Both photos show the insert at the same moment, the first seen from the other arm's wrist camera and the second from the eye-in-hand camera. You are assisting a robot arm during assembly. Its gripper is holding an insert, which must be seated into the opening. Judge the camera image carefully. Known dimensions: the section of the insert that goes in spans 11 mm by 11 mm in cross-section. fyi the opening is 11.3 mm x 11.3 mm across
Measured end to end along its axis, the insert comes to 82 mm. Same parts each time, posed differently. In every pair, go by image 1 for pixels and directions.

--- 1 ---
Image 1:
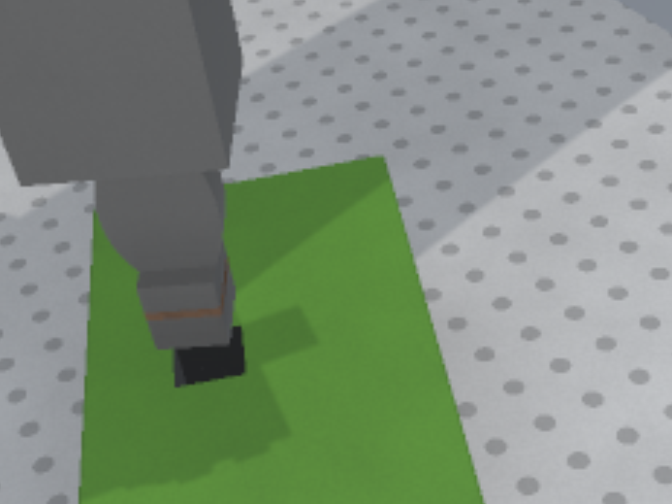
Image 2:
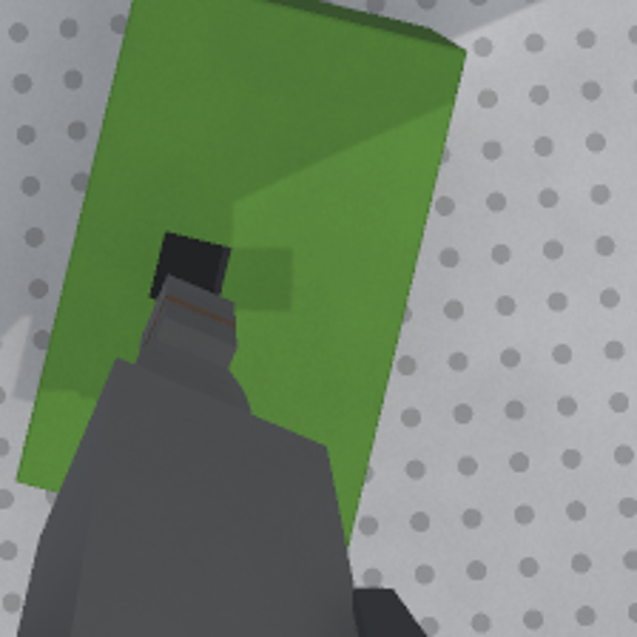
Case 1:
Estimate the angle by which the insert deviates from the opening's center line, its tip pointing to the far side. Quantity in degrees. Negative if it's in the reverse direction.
4

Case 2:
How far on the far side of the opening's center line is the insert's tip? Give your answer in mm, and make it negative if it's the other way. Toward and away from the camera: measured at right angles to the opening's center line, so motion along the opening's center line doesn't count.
-2.9

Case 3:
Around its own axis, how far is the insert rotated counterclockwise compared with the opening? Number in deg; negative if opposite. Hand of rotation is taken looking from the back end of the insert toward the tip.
-9

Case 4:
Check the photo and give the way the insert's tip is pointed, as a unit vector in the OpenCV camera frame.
[0.11, 0.72, 0.68]

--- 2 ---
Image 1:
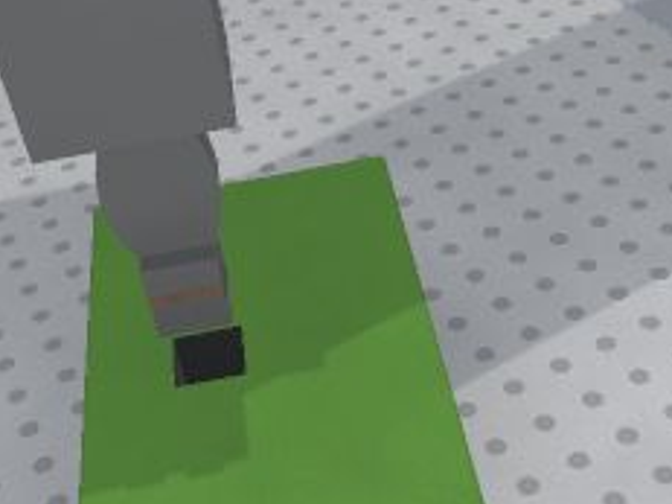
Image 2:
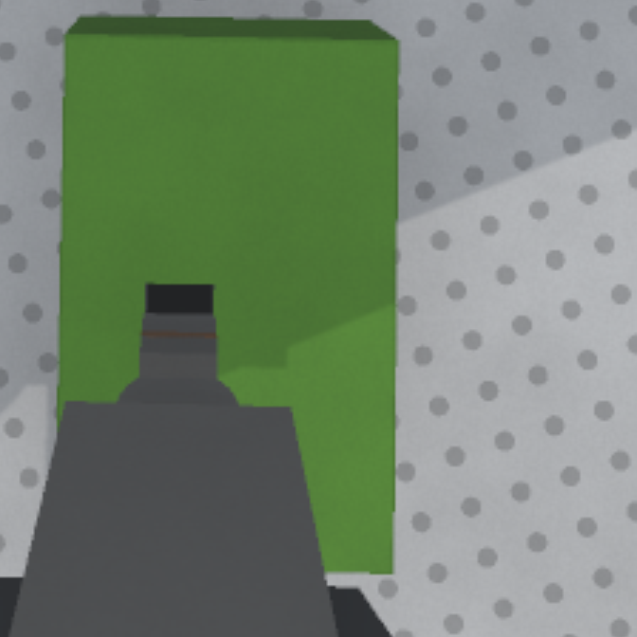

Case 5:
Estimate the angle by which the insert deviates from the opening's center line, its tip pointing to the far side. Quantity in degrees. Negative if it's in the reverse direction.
0

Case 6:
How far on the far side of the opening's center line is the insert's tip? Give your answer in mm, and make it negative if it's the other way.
0.0

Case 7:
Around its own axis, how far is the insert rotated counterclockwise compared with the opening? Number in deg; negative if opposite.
0

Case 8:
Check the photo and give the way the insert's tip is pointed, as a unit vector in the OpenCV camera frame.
[0.12, 0.77, 0.63]
